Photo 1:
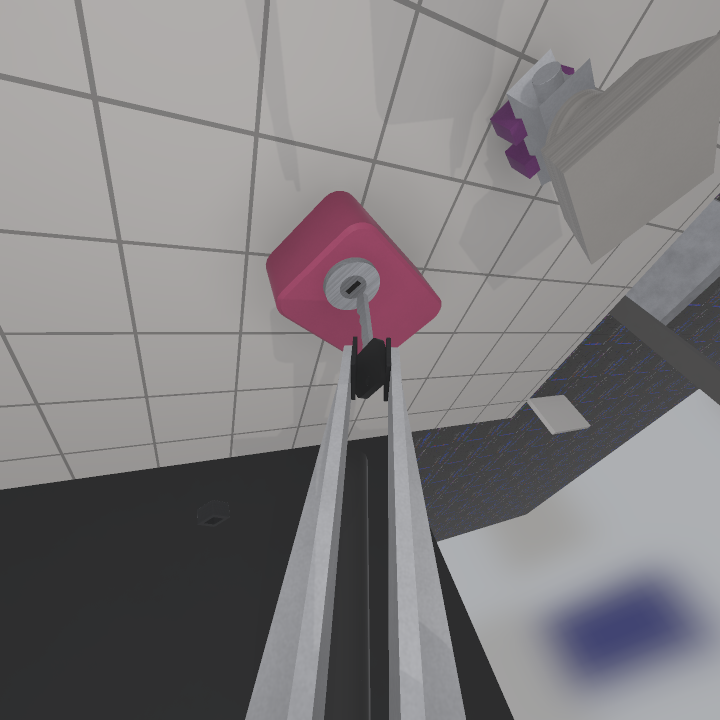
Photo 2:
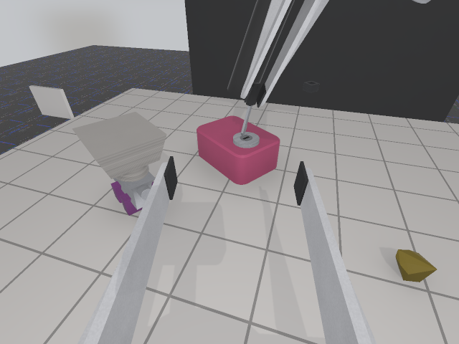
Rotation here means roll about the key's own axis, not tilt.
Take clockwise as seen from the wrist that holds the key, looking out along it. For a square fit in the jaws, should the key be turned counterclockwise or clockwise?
Counterclockwise

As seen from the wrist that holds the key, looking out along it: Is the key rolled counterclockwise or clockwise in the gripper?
Clockwise
